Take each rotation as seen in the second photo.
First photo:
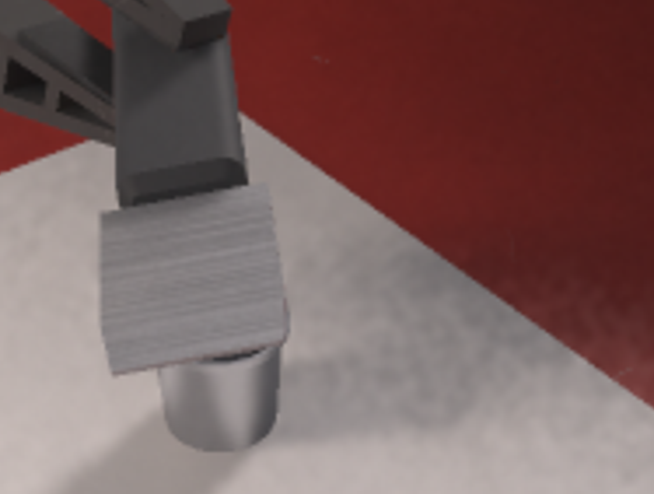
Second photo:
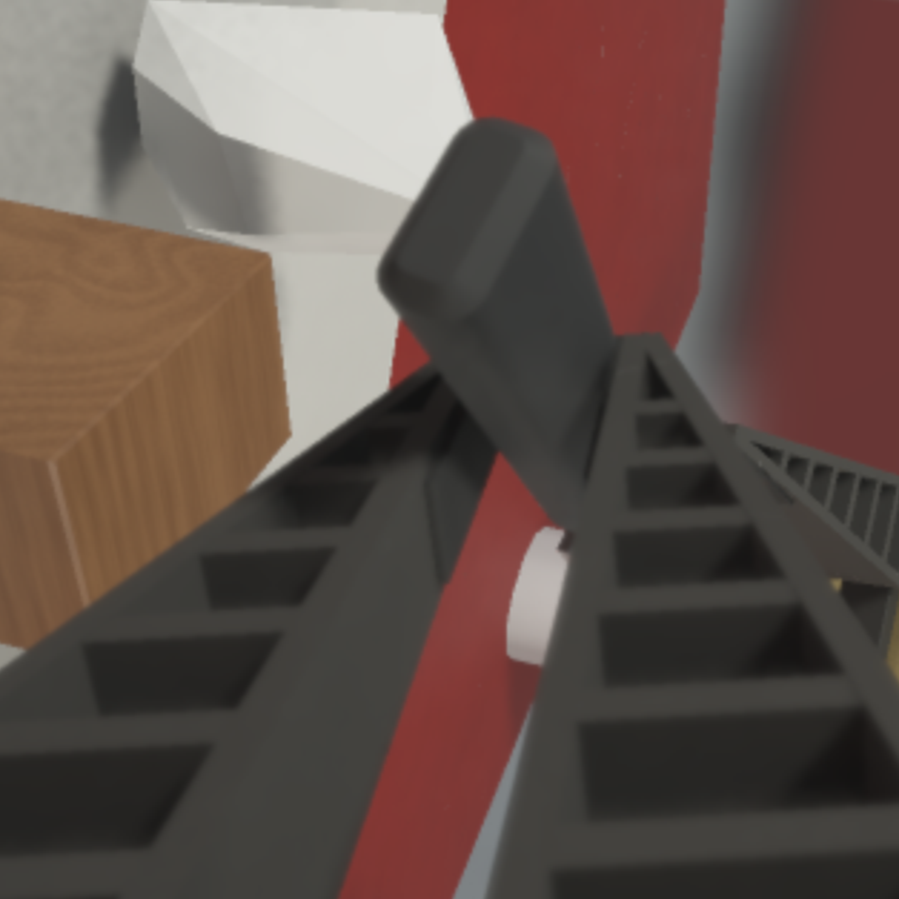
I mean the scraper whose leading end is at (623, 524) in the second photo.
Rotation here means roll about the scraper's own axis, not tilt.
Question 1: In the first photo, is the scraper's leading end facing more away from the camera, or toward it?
Toward

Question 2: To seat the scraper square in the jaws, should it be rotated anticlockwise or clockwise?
Anticlockwise
